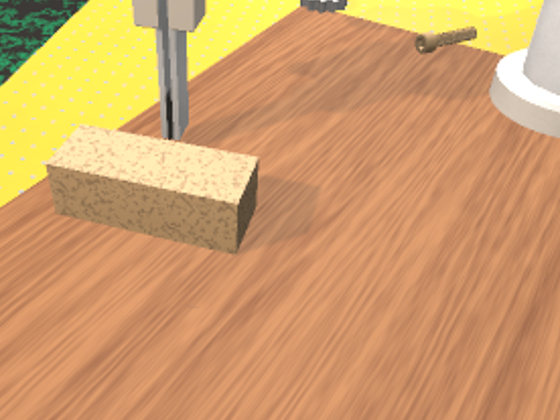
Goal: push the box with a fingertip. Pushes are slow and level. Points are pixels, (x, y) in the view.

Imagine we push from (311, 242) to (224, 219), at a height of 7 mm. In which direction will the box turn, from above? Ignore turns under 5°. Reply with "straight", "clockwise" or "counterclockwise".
straight
